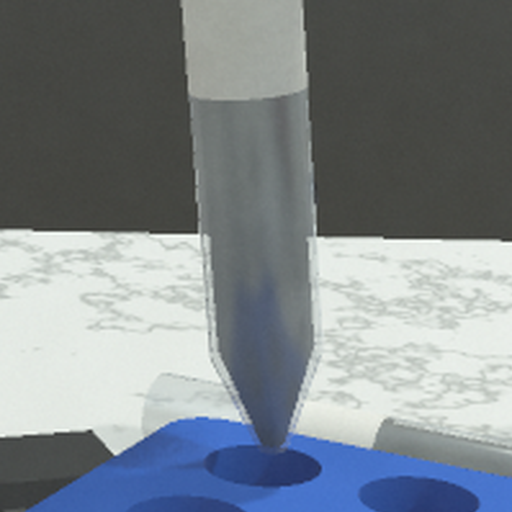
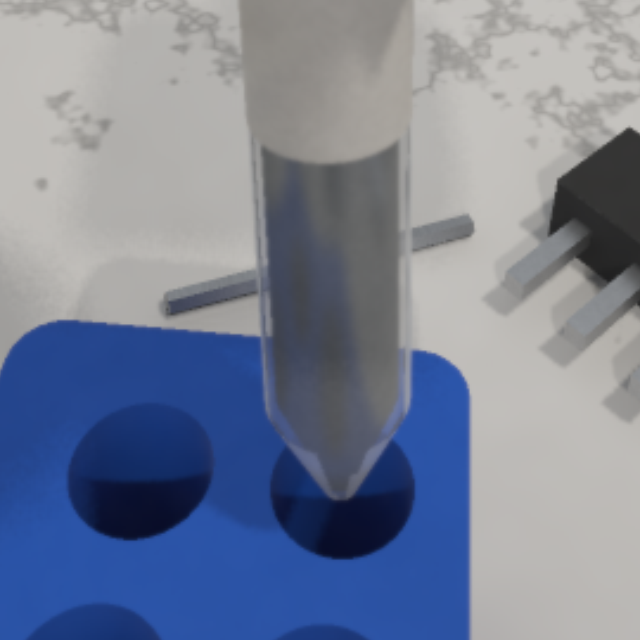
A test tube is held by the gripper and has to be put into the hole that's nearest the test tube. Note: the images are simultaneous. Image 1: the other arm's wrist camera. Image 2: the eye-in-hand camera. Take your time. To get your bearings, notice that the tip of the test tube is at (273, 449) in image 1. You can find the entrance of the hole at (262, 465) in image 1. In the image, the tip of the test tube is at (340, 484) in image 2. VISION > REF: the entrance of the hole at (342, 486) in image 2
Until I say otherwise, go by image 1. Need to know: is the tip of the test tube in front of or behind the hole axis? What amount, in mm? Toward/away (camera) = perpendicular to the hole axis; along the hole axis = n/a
In front, 0.7 mm

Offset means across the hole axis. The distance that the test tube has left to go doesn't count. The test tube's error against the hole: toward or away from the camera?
Toward

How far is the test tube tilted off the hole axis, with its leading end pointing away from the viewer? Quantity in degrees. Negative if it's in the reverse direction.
1

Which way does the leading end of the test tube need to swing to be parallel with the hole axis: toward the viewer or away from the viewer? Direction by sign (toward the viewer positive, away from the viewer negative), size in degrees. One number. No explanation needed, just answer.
1

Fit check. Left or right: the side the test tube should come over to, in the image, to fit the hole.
Left

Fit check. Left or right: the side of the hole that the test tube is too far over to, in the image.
Right
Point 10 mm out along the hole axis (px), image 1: (267, 386)
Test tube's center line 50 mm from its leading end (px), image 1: (244, 37)
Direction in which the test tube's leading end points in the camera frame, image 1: [0.06, 0.96, 0.26]
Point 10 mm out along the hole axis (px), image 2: (346, 424)
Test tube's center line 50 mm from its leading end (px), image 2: (327, 48)
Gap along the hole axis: 2.4 mm
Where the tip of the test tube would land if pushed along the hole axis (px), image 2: (339, 499)
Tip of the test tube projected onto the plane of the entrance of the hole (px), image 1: (272, 467)
